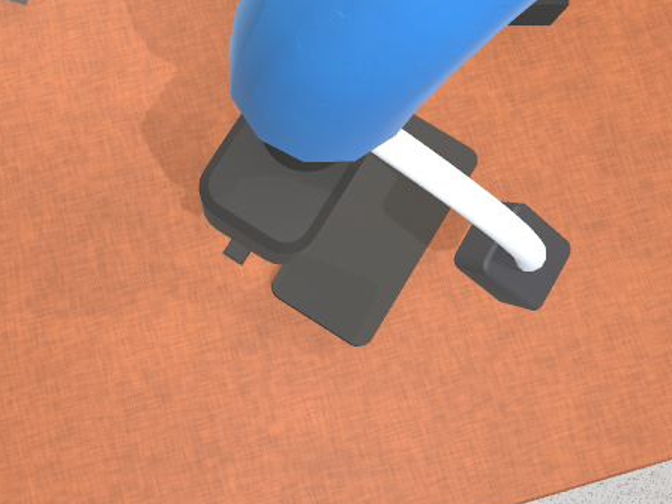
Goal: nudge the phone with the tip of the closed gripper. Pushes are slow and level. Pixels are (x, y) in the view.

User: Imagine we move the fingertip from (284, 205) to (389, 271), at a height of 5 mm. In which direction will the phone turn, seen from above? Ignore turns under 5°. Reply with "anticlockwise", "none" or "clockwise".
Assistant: anticlockwise
